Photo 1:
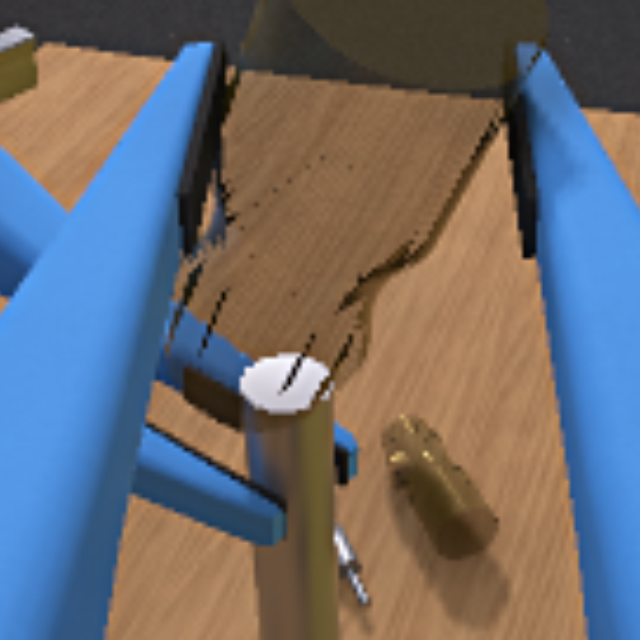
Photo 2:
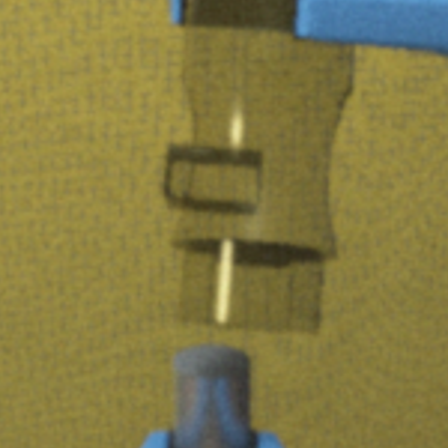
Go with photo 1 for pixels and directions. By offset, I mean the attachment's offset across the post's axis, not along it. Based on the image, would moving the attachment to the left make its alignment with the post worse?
Yes
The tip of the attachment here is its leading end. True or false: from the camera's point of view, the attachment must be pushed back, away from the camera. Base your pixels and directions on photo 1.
True
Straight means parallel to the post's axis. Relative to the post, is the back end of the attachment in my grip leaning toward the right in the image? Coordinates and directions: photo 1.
Yes
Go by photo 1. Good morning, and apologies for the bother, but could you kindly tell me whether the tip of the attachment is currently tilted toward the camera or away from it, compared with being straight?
Away
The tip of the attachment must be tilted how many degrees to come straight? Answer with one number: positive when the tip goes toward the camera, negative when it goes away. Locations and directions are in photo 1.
+21°
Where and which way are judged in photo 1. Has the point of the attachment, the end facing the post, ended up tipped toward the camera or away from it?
Away from it
